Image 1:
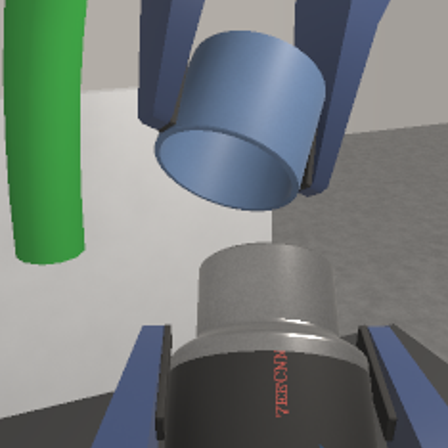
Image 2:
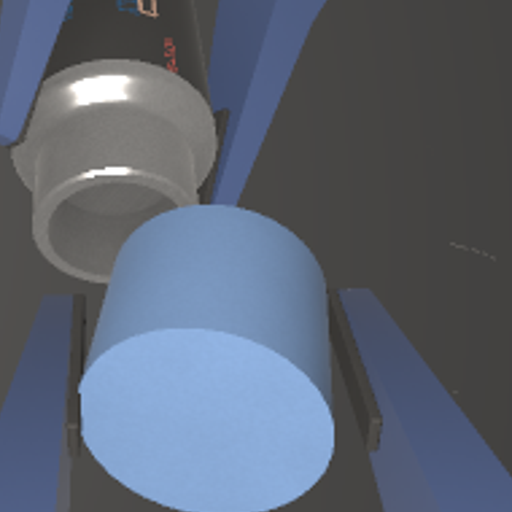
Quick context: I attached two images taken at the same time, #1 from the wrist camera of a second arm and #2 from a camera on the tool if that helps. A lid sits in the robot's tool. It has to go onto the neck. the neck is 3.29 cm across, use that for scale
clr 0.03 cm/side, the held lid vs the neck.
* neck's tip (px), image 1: [265, 270]
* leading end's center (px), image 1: [224, 172]
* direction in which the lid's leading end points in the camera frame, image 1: [-0.31, 0.83, -0.47]
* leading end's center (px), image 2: [217, 292]
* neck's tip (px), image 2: [116, 231]
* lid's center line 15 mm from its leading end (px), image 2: [210, 354]
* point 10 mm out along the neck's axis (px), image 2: [118, 272]
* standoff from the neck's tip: 19.3 mm
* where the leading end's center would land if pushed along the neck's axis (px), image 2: [205, 210]
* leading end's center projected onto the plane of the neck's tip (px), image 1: [223, 244]
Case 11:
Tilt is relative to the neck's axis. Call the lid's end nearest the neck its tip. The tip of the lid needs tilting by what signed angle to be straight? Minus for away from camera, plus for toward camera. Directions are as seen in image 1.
+2°
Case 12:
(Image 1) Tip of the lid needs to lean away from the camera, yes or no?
No
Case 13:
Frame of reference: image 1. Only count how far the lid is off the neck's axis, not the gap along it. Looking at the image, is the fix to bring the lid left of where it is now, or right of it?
The fix is to bring it right.
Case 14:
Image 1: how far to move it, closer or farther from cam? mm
farther, 14.7 mm
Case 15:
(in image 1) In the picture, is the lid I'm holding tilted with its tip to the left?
Yes
